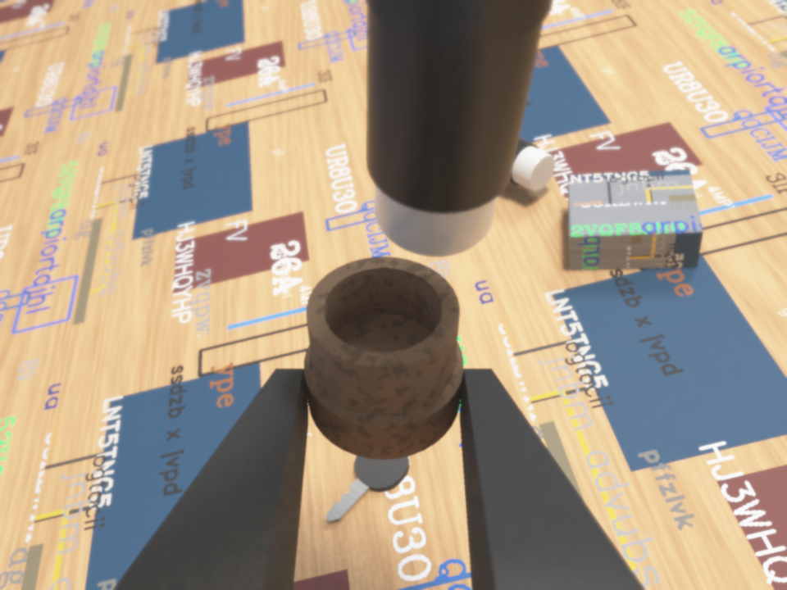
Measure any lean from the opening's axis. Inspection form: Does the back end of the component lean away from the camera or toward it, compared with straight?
The back end leans 7° toward the camera.
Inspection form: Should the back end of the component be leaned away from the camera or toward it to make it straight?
The back end should be leaned 7° away from the camera.
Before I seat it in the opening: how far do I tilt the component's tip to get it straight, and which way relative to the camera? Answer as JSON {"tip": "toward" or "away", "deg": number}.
{"tip": "toward", "deg": 7}
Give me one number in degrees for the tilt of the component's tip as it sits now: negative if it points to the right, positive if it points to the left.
+2°
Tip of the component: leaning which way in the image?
Left
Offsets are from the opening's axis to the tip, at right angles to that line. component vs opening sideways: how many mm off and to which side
7.8 mm, right
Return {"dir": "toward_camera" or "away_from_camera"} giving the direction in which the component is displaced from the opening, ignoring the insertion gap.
{"dir": "away_from_camera"}
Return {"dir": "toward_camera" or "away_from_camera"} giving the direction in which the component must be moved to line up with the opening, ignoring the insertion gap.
{"dir": "toward_camera"}
